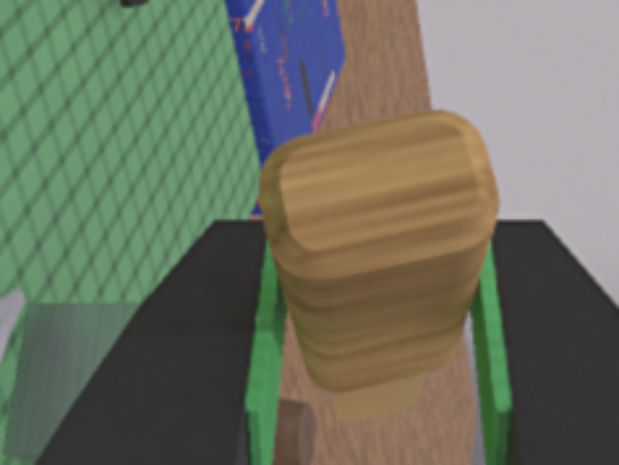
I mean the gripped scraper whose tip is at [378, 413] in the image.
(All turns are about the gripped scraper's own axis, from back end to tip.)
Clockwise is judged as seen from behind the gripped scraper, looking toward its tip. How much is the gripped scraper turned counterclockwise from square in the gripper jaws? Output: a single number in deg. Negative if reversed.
13
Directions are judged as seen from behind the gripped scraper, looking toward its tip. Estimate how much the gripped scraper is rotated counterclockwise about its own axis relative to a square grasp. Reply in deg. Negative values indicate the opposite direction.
13
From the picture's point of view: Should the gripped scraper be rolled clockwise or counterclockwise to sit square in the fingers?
Clockwise
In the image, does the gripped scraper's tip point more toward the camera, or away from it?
Away
